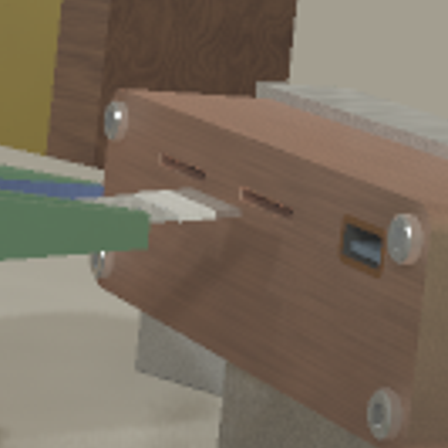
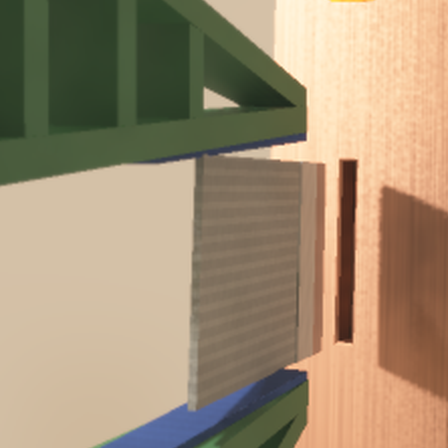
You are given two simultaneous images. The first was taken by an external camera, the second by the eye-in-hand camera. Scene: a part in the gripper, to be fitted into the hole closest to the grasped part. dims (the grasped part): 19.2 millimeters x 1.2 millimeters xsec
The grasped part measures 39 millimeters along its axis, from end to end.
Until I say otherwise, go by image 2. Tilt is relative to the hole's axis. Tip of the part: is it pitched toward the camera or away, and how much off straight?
Away, 7°
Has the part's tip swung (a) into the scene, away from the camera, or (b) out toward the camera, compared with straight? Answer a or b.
a
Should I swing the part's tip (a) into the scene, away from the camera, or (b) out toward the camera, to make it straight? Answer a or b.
b
